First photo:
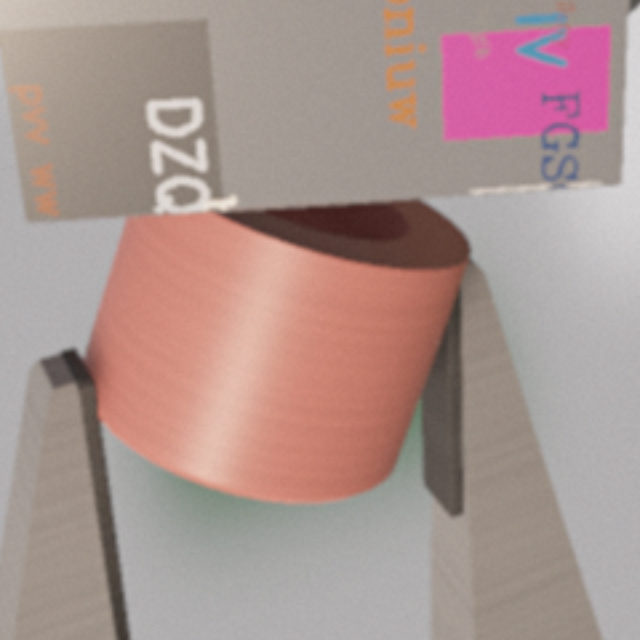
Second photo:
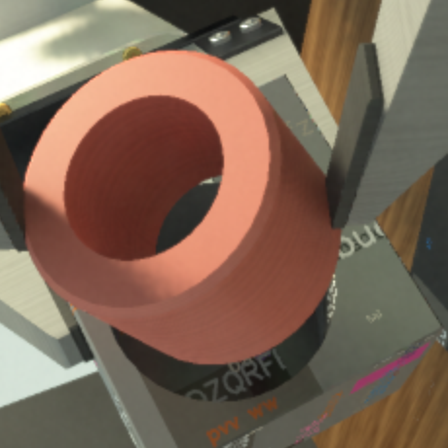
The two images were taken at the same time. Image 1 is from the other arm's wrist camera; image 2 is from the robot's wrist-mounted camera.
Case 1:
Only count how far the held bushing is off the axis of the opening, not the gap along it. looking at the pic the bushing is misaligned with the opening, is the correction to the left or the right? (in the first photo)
to the left
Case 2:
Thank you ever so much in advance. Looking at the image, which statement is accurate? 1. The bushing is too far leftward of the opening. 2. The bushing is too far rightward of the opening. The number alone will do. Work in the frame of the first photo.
2
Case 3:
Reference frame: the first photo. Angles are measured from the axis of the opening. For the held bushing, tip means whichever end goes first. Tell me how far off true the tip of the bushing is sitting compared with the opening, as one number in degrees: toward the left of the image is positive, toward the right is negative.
-21°
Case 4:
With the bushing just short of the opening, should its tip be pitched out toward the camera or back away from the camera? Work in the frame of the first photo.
Out toward the camera
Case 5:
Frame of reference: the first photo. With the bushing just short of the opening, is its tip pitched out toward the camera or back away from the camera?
Back away from the camera
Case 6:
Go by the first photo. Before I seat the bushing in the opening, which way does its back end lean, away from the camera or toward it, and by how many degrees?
Toward the camera, by 10 degrees.
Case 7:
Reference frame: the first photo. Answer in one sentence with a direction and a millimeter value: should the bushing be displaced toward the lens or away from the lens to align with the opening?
It should be displaced 1.7 mm away from the lens.
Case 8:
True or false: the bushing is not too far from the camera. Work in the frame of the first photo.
True
